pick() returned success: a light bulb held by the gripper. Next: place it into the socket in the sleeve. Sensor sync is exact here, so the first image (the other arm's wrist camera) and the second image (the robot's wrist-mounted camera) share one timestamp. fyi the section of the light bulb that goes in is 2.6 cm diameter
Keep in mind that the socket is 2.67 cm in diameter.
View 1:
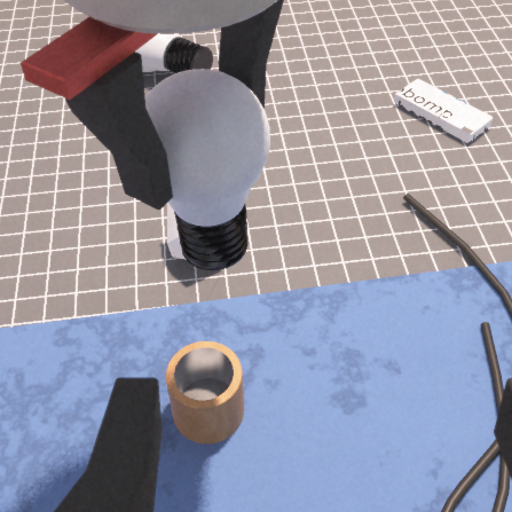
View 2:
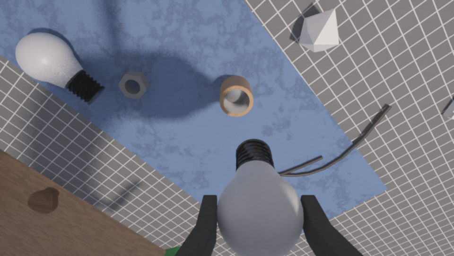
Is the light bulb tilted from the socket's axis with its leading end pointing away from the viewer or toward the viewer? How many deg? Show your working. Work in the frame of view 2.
If it were straight, the light bulb would be seen about 36° from end-on
It's seen about 36° from end-on
Its rear end leans 36 - 36 = 0°
Answer: 0 degrees
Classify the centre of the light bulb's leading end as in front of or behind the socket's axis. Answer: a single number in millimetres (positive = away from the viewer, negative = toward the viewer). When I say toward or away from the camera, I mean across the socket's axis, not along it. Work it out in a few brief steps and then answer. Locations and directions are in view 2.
View 2: leading end at [253, 152], socket at [236, 101]
View 1: leading end at [215, 245], socket at [203, 373]
Let g be the gap along the axis, d the offset away from view 2's camera, and s the offset to the right in view 2
s ≈ 8.9 mm
In view 2 it looks 37.6 mm out along the axis: 0.4 g + 0.91 d - 0.04 s = 37.6
In view 1 it looks 45.6 mm out along the axis: 0.53 g - 0.48 d + 0.7 s = 45.6
Solving: g = 80.2 mm, d = 6.5 mm
Answer: 6.5
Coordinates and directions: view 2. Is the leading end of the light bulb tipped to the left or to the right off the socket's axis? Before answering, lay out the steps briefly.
Leading end at [253, 152]
50 mm back along its center line: [258, 206]
If it were straight, that would be at [262, 206]
The difference has a component of 3.6 px to the left
At about 1.84 px/mm, that's 3.6 / 1.84 = 2.0 mm
Its rear end leans asin(2.0 / 50) = 2° that way, so its leading end points to the right
Answer: Right
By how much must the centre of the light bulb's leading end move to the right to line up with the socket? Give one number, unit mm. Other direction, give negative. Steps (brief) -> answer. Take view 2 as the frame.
Leading end at [253, 152], socket at [236, 101]
Gap along the axis ≈ 79.9 mm
Pushed straight in, it lands at [245, 106]
Its miss has a component of 8.8 px to the right
Scale that way ≈ 0.99 px/mm
Offset = 8.8 / 0.99 = 8.9 mm
Answer: -8.9
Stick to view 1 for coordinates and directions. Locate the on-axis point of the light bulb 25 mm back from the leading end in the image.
[209, 200]
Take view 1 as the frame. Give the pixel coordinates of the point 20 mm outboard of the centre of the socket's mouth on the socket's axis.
[200, 347]
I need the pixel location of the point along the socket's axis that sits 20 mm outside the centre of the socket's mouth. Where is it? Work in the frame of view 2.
[237, 110]
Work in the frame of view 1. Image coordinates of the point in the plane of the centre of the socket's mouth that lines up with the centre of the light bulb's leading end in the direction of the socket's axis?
[225, 362]
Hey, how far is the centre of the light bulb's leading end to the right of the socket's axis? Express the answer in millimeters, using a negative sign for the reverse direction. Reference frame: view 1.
10.1
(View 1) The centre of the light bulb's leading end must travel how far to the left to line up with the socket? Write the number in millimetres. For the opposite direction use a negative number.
10.1
